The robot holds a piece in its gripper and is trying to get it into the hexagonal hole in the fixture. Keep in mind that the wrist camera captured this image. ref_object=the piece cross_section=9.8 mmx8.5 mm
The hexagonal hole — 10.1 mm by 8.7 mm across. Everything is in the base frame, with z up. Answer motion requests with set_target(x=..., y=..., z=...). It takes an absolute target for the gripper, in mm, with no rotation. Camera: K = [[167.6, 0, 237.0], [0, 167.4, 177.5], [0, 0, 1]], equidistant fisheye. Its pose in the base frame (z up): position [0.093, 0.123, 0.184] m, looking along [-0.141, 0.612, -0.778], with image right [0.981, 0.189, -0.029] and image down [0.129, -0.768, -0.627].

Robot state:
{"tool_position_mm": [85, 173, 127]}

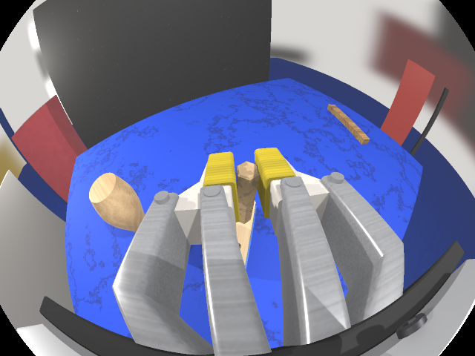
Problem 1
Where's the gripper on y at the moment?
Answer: 173
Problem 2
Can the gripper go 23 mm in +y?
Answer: set_target(x=85, y=196, z=127)
